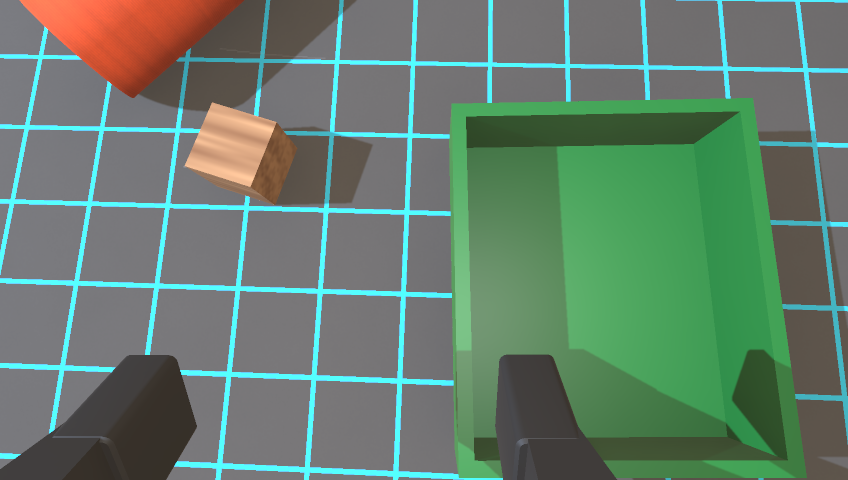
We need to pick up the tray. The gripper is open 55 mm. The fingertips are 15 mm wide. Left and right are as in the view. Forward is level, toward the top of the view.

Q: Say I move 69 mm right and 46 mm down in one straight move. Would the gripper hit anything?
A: Yes.
